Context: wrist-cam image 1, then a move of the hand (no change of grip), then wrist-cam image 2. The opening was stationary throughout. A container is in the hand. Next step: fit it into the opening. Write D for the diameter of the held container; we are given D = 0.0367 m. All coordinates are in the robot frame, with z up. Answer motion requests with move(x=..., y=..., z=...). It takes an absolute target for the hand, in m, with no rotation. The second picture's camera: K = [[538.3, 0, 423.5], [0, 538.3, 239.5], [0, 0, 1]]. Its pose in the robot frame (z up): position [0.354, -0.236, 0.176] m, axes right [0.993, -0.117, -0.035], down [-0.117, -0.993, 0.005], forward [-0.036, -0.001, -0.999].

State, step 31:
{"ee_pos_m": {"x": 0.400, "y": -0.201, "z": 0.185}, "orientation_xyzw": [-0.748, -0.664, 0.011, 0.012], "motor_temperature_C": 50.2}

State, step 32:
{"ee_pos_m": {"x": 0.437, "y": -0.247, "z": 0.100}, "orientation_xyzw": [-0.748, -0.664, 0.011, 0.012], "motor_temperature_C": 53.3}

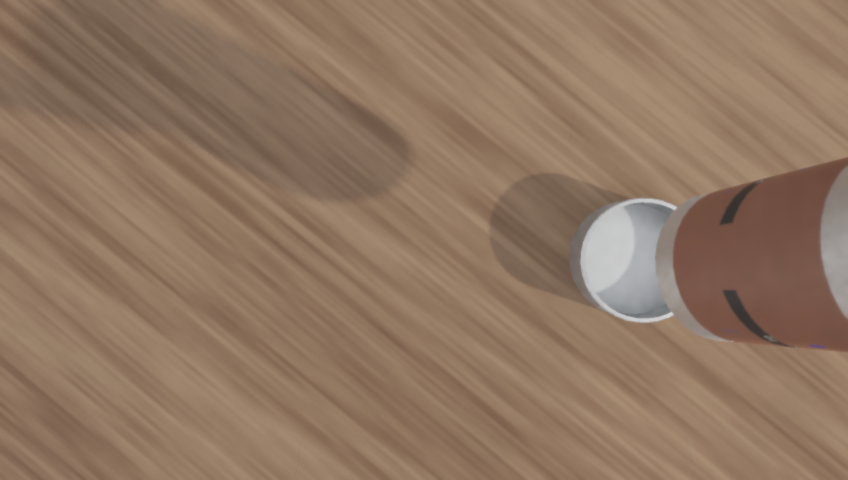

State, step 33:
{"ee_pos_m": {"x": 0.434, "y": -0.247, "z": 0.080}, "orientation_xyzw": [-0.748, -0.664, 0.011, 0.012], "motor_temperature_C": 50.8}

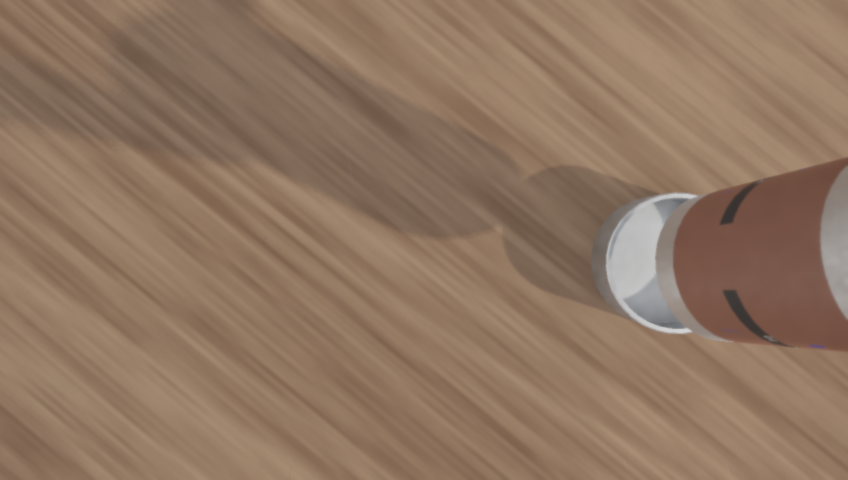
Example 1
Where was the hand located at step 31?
{"x": 0.400, "y": -0.201, "z": 0.185}

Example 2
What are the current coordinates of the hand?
{"x": 0.434, "y": -0.247, "z": 0.080}
